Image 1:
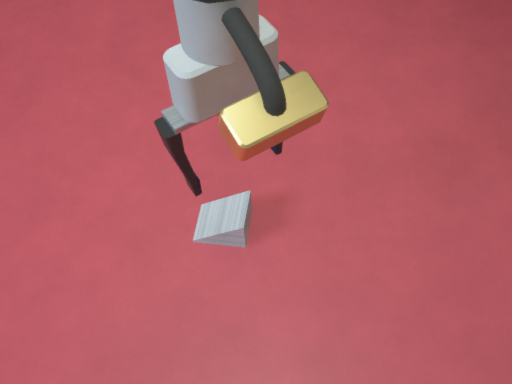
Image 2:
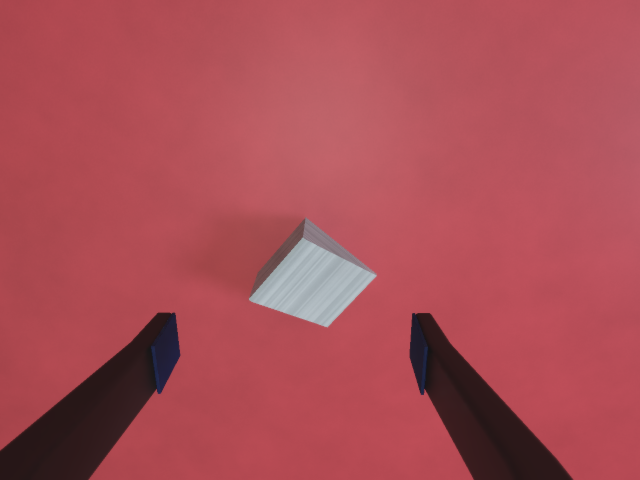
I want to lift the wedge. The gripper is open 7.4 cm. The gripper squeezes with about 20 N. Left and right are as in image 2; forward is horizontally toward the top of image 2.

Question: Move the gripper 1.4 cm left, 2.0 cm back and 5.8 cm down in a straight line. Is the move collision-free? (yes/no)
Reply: yes
